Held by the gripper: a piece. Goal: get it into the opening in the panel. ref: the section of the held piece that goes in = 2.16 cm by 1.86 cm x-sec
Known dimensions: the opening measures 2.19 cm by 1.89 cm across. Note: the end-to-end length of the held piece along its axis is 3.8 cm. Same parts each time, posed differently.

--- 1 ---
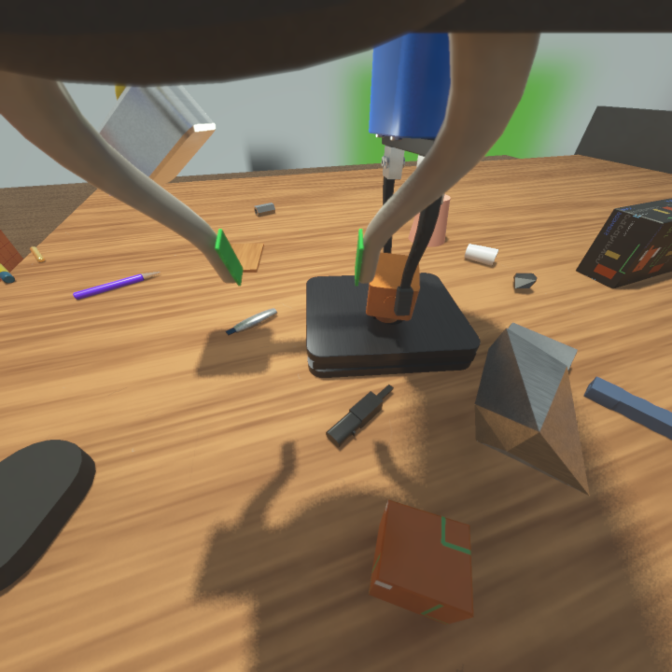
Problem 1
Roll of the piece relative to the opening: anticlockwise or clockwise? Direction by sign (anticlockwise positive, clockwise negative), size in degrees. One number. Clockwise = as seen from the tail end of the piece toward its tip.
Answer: -15

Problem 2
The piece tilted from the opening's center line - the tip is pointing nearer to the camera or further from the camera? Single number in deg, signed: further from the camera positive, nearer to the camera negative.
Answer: 6

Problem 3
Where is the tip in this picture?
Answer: [386, 314]

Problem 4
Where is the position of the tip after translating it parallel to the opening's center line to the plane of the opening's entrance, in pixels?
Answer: [386, 315]

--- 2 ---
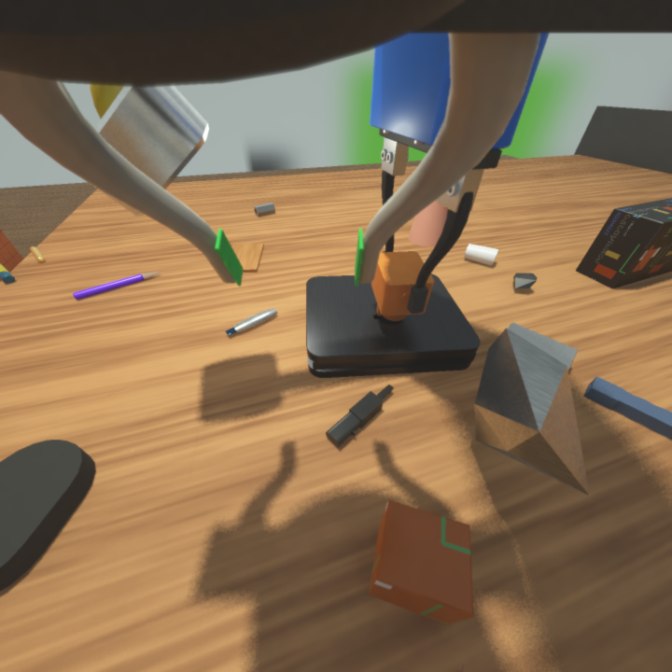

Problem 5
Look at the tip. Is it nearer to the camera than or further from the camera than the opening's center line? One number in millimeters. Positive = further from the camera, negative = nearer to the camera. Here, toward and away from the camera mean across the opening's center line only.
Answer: 1

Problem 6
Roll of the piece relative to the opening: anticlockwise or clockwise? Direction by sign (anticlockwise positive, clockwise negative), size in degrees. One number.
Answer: 2

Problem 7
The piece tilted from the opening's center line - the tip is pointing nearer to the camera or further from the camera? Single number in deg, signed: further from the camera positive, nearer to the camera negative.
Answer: 4

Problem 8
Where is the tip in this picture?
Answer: [393, 312]

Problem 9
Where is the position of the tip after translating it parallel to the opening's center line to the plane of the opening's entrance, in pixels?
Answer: [393, 315]

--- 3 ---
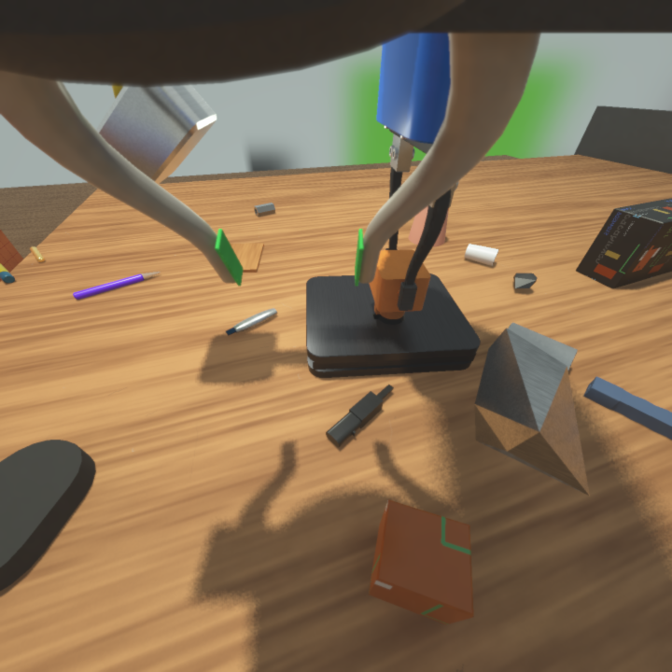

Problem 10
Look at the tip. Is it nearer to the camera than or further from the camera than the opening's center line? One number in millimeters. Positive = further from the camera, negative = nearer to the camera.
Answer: 0

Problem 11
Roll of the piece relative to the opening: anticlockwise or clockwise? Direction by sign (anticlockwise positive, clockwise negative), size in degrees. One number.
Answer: 0

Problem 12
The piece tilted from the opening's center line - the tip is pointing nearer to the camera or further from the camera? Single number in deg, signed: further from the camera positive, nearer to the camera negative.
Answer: 0

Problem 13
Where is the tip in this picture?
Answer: [391, 311]

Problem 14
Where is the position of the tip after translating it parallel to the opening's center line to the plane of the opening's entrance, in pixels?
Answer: [390, 315]

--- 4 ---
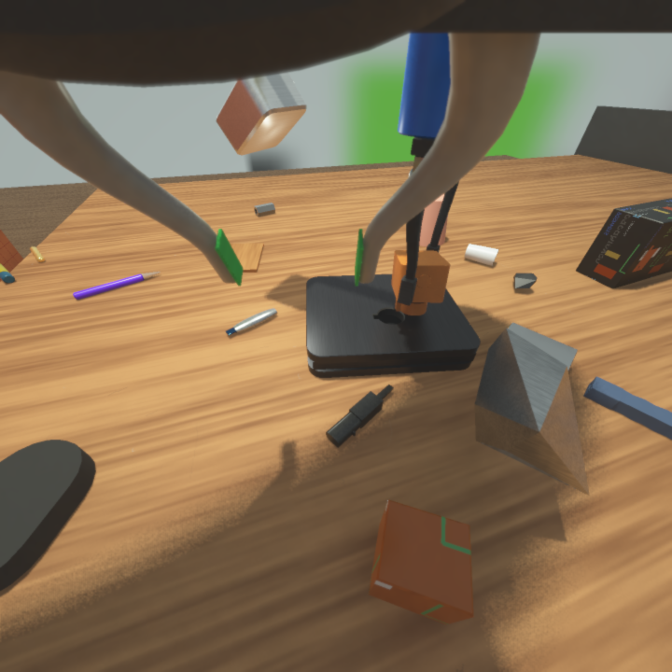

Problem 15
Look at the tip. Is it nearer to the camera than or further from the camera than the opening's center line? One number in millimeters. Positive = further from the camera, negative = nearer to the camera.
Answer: 5

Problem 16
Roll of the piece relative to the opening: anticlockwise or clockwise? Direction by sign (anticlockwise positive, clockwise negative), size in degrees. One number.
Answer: -8

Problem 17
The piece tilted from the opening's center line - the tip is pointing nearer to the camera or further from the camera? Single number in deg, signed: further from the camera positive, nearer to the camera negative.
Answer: -11

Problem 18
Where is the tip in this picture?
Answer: [412, 310]

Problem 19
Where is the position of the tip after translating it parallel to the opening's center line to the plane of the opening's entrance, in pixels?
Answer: [411, 314]

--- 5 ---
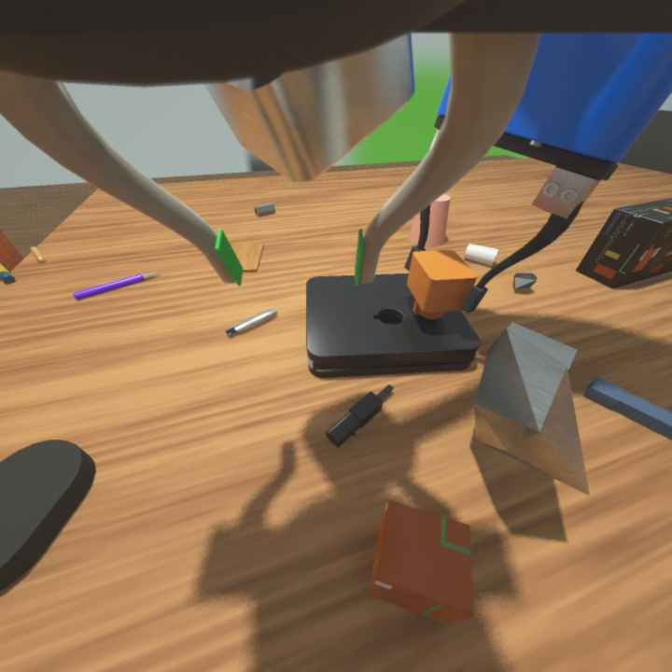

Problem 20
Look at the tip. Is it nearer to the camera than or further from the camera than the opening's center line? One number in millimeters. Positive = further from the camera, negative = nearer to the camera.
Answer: 10

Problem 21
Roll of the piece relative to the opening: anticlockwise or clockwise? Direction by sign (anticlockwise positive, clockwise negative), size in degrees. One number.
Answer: 2

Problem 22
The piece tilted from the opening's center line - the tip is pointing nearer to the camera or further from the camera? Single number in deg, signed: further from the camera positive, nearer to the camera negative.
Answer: 0

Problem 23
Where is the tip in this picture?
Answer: [429, 311]

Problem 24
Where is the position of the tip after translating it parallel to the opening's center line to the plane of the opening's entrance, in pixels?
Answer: [429, 314]

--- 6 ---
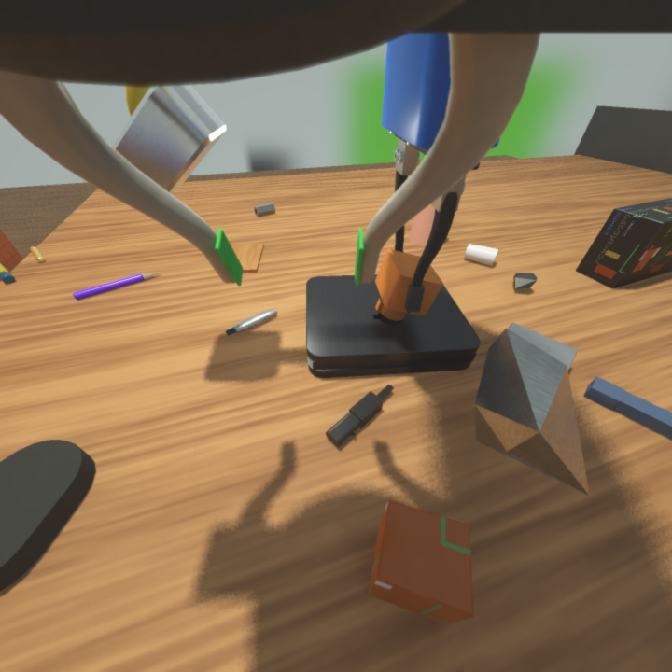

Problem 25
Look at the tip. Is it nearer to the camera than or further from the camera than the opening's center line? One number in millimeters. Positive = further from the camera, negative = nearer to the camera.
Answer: 0

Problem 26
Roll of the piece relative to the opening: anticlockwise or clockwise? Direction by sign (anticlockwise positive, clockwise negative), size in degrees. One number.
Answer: 0

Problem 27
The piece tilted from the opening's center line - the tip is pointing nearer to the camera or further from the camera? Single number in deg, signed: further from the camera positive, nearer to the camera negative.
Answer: -6

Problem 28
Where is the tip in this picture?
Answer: [391, 313]

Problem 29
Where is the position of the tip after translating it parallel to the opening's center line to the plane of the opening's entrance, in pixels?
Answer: [390, 315]

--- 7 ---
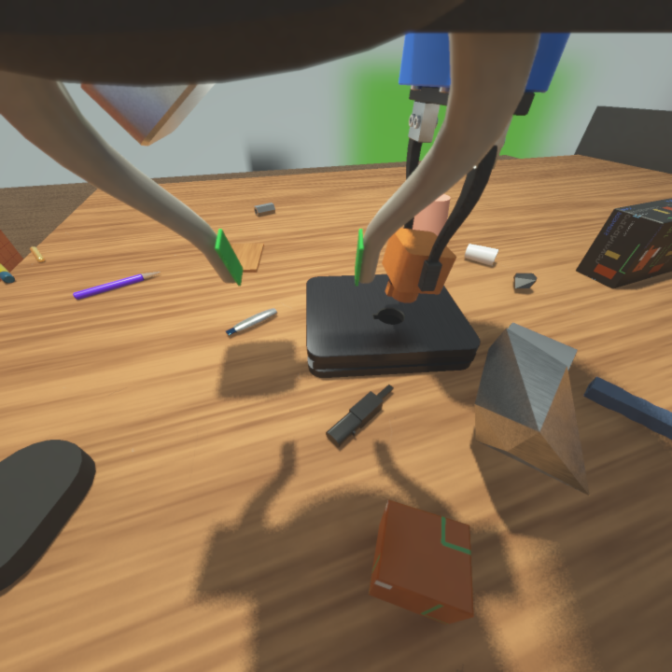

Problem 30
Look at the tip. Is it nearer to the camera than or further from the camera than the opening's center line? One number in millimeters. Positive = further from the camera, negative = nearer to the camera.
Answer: 0

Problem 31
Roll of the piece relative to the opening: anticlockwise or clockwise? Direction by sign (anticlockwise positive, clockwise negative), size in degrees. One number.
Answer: 3

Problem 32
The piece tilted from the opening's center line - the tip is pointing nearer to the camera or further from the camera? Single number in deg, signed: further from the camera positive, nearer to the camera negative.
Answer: -3

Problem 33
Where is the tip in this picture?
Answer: [402, 295]

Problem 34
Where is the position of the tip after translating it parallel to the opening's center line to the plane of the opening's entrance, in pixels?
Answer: [398, 317]
